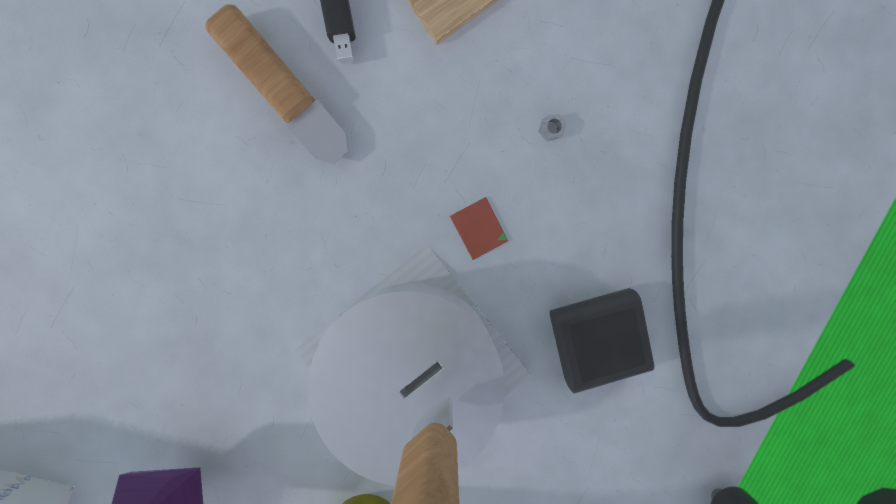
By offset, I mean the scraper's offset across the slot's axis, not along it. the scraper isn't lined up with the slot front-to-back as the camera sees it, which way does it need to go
forward, toward the camera

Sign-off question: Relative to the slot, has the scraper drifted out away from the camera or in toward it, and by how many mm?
Out away from the camera, 7.9 mm

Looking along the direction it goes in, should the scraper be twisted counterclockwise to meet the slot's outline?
No.

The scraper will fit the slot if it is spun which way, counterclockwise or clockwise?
clockwise

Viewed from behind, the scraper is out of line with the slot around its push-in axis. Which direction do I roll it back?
Clockwise

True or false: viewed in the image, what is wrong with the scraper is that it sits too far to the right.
True

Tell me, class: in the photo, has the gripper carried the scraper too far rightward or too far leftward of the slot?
It has carried it too far rightward.

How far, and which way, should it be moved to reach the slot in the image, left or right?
7.3 mm left
